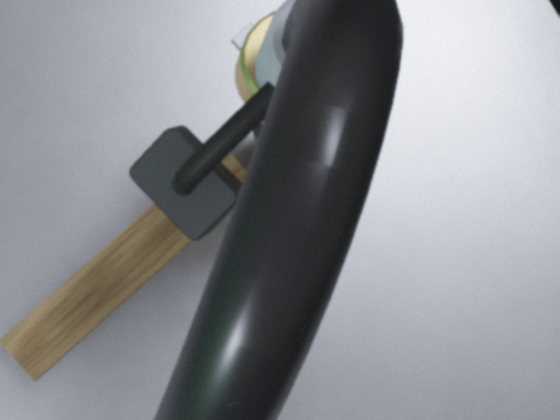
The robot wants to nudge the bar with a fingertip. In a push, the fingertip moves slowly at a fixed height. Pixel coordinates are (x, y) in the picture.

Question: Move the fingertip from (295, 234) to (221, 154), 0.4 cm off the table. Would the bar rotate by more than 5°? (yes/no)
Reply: yes
